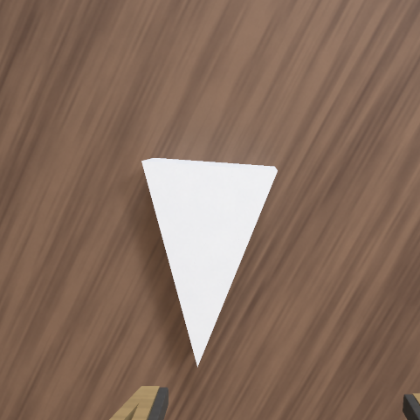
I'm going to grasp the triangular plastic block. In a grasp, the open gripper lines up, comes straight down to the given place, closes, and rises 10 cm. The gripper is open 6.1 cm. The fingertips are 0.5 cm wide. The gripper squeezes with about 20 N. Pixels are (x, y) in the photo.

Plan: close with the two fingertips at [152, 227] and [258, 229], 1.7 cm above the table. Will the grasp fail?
No
